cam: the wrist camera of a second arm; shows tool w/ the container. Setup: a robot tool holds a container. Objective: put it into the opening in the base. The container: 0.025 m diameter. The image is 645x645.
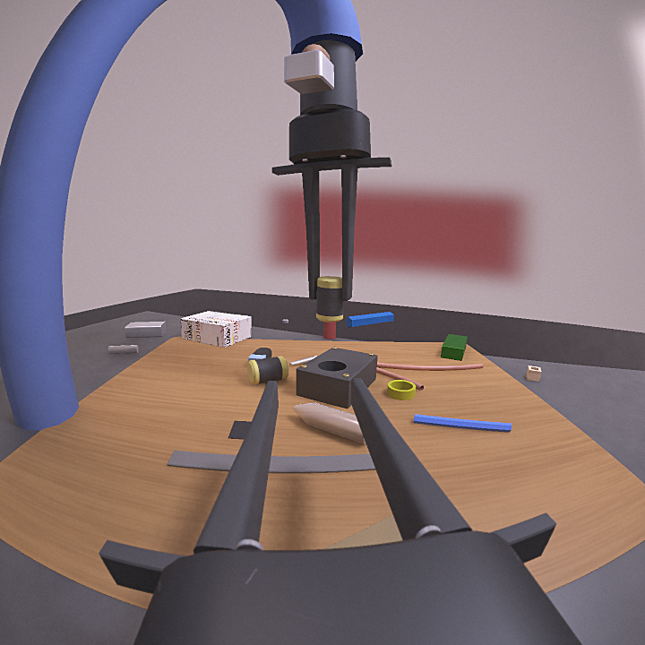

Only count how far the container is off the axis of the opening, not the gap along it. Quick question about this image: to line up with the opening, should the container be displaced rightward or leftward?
It should be displaced rightward.

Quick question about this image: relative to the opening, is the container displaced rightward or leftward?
It's displaced leftward.
